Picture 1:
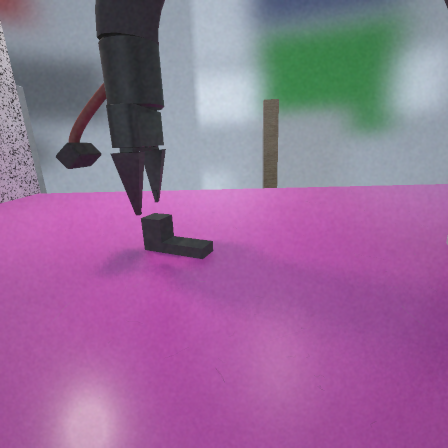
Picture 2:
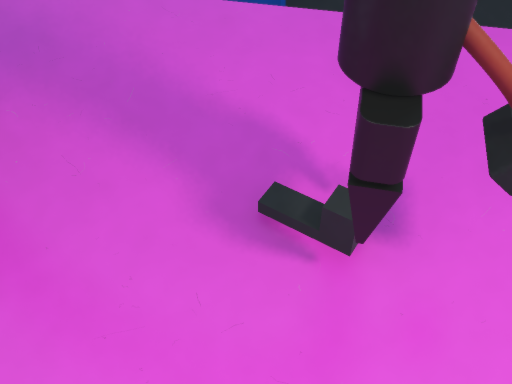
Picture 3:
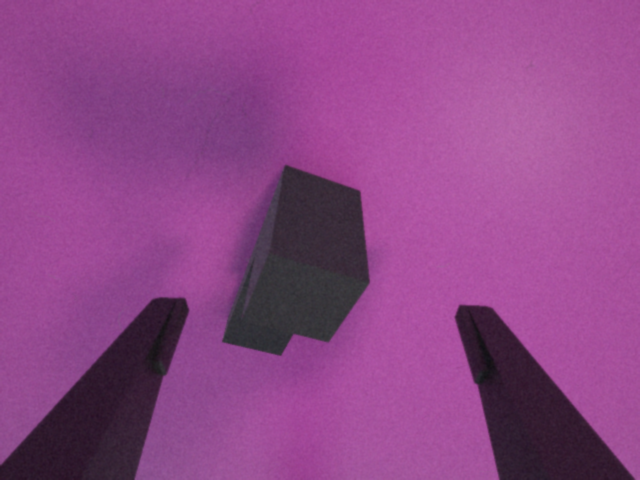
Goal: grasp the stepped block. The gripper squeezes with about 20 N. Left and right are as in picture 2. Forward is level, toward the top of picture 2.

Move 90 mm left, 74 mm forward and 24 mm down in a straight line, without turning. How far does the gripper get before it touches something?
All the way
